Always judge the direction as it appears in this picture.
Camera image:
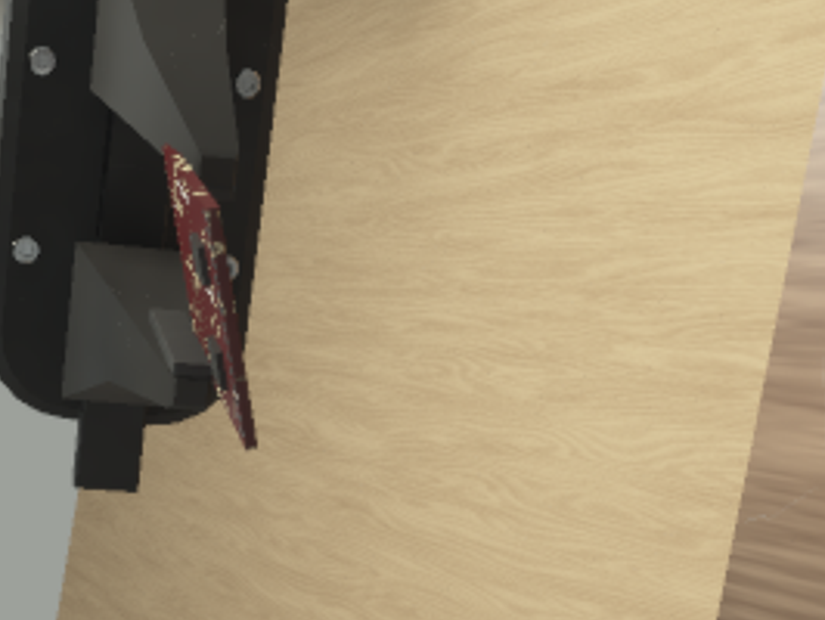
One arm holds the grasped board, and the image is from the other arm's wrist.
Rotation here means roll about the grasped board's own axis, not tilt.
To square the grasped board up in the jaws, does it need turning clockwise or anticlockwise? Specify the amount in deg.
16 degrees clockwise
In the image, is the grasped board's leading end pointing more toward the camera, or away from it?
Toward
